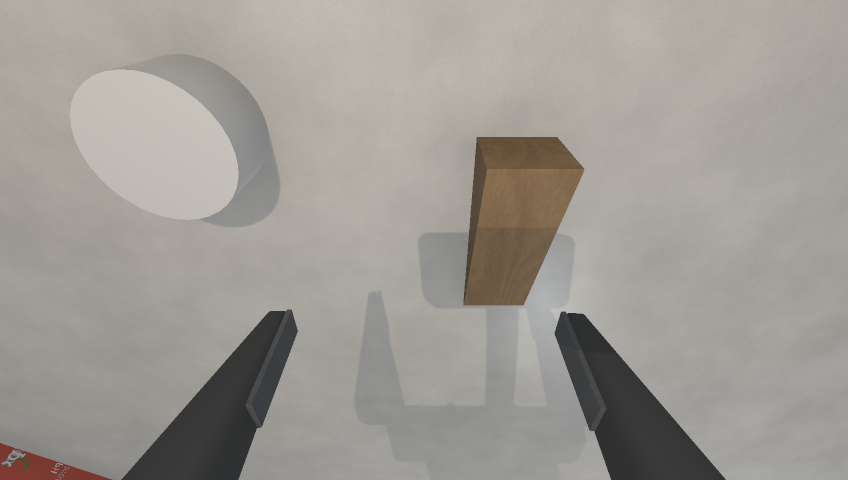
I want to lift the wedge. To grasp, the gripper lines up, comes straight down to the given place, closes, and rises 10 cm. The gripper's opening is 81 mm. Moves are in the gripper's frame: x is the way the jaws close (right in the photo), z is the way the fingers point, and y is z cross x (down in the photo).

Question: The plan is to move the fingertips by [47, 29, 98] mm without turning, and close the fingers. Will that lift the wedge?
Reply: Yes.

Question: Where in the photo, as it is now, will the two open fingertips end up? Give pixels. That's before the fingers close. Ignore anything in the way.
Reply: [437, 228] and [578, 229]

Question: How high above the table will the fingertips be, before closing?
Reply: 8 mm

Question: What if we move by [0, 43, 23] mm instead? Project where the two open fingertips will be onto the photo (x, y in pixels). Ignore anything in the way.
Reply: [331, 348] and [520, 350]

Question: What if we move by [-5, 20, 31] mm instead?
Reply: [316, 296] and [513, 298]

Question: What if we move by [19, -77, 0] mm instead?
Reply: [313, 36] and [745, 37]

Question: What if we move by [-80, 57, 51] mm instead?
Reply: [191, 321] and [348, 322]
